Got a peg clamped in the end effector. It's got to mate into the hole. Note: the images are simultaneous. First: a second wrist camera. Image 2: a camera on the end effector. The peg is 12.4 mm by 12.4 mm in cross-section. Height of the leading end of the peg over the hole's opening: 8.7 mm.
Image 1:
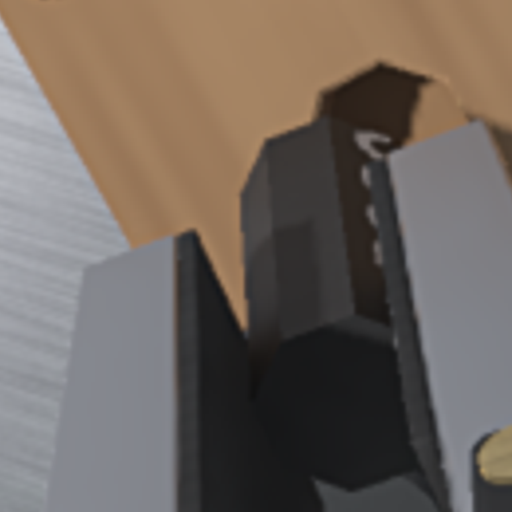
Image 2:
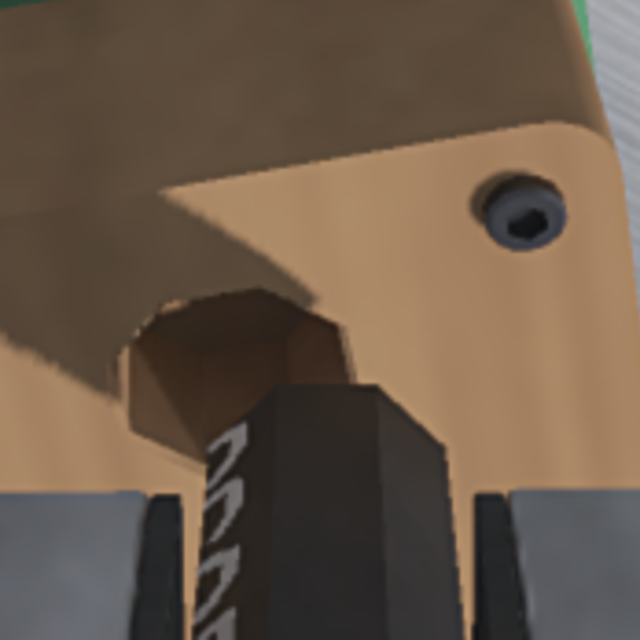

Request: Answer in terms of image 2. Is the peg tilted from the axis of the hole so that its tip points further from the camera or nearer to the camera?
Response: further
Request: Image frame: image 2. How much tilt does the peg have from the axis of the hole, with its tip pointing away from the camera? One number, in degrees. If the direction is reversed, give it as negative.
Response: 19
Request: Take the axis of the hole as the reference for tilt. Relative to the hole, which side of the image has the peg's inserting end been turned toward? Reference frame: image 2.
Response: Right
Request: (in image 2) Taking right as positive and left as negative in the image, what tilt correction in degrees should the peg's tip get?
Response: -4°
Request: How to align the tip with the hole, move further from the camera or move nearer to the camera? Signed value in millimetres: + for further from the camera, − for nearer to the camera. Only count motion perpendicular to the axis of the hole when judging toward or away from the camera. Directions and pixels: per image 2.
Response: 0.2
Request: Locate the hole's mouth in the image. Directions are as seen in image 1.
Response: [391, 149]
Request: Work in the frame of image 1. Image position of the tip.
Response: [326, 195]
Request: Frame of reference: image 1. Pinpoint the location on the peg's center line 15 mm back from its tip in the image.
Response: [339, 292]
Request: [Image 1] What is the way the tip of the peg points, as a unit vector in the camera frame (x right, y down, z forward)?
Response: [0.03, -0.32, 0.95]
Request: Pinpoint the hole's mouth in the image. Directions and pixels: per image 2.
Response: [233, 384]
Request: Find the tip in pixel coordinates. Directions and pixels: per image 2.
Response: [327, 492]
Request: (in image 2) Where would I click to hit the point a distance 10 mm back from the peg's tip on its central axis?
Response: [328, 596]
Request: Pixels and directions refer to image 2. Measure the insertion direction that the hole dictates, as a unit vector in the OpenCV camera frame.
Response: [-0.09, -0.50, 0.86]
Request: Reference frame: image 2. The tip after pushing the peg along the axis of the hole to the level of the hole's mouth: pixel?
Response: [313, 373]
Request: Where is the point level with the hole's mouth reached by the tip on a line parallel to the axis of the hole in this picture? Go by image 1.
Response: [342, 173]
